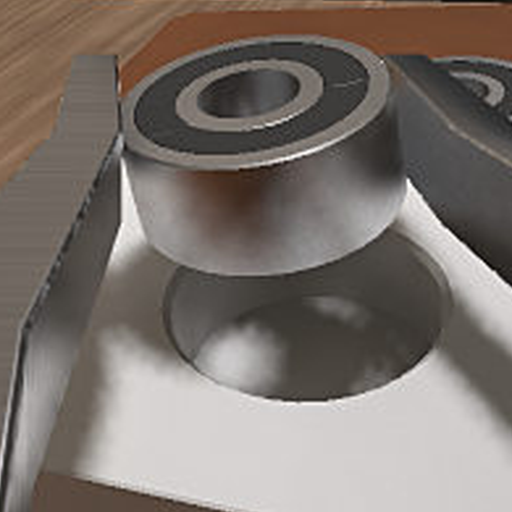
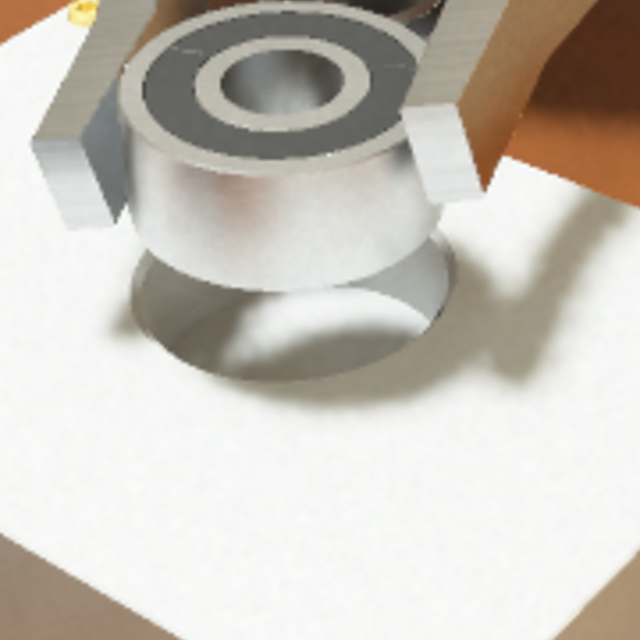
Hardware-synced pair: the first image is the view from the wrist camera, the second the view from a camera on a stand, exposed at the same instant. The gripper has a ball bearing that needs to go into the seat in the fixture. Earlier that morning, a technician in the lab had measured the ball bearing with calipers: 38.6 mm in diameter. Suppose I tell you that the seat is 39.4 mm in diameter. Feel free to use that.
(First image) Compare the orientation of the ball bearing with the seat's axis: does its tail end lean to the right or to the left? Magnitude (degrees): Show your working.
Bottom at (267, 190)
10 mm back along its center line: (255, 131)
If it were straight, that would be at (258, 130)
The difference has a component of 2.8 px to the left
At about 7.12 px/mm, that's 2.8 / 7.12 = 0.4 mm
Its tail end leans asin(0.4 / 10) = 2° that way, so its bottom points to the right
Final answer: 2 deg left
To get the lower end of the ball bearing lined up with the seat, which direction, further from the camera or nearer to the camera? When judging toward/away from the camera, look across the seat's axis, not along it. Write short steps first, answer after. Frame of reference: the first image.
The first image: bottom at (267, 190), seat at (300, 294)
The second image: bottom at (288, 194), seat at (293, 276)
Let g be the gap along the axis, d the offset away from the first image's camera, and s the offset to the right in the first image
s ≈ -2.4 mm
In the first image it looks 14.9 mm out along the axis: 0.78 g + 0.62 d + 0.01 s = 14.9
In the second image it looks 10.0 mm out along the axis: 0.8 g - 0.53 d + 0.27 s = 10.0
Solving: g = 16.0 mm, d = 4.0 mm
Final answer: nearer
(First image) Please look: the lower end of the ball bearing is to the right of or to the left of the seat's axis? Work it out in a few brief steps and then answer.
Bottom at (267, 190), seat at (300, 294)
Gap along the axis ≈ 15.9 mm
Pushed straight in, it lands at (281, 279)
Its miss has a component of 16.5 px to the left
Scale that way ≈ 6.77 px/mm
Offset = 16.5 / 6.77 = 2.4 mm
Final answer: left
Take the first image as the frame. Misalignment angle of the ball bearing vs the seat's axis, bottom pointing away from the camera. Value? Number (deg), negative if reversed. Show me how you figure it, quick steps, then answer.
If it were straight, the ball bearing would be seen about 58° from end-on
It's seen about 57° from end-on
Its tail end leans 58 - 57 = 1° nearer to the camera, so its bottom points further from the camera
Final answer: 1
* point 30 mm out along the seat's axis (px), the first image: (274, 115)
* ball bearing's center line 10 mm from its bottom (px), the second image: (284, 126)
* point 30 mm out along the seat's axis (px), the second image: (273, 76)
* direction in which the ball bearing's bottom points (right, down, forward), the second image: [0.00, 0.83, 0.55]
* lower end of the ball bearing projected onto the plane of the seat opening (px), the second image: (298, 298)
